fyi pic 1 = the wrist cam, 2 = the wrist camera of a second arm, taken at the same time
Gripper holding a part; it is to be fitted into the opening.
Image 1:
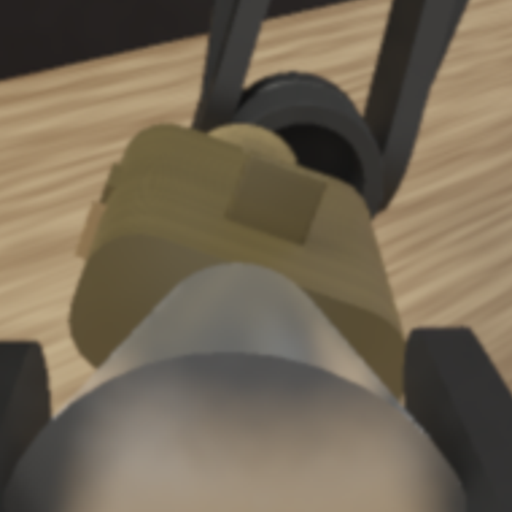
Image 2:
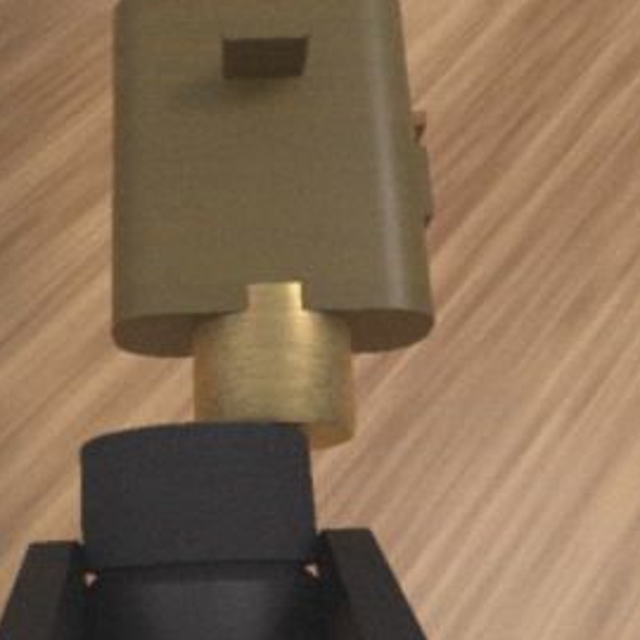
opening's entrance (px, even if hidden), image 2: [193, 443]
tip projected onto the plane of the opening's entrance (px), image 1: [240, 179]
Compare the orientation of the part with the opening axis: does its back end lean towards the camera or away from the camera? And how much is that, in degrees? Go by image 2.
away, 2°
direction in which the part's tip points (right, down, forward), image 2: [0.00, 0.94, -0.35]
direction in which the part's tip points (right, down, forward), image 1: [0.09, -0.23, 0.97]
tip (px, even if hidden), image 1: [240, 180]
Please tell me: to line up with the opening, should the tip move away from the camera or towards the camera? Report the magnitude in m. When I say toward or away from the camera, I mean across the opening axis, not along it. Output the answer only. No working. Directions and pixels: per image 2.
towards, 0.0031 m
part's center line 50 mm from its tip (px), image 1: [238, 327]
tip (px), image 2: [275, 439]
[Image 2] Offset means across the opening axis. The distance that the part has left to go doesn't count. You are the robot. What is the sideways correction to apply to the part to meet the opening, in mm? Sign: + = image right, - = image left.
-8.9 mm
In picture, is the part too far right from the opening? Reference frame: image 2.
Yes
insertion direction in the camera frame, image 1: [0.05, -0.21, 0.98]
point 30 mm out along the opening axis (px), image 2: [179, 187]
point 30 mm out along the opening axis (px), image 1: [324, 255]
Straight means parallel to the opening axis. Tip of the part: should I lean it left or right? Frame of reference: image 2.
Right.
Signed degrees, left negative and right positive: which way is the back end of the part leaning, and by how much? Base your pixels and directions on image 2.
+2°
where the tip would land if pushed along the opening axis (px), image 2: [276, 443]
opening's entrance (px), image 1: [303, 181]
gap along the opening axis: 0.0005 m
